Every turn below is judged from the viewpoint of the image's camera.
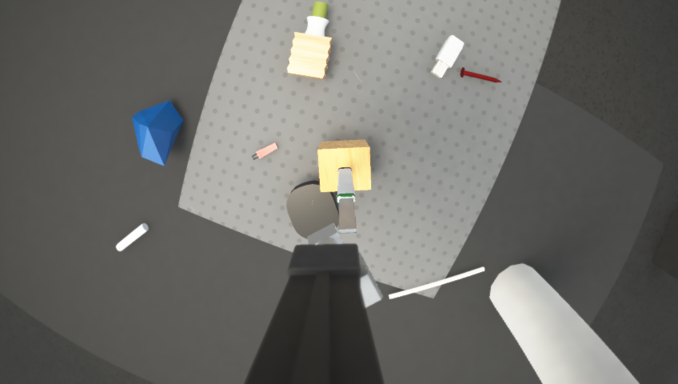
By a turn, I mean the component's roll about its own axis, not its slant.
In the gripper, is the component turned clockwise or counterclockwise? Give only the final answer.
Counterclockwise
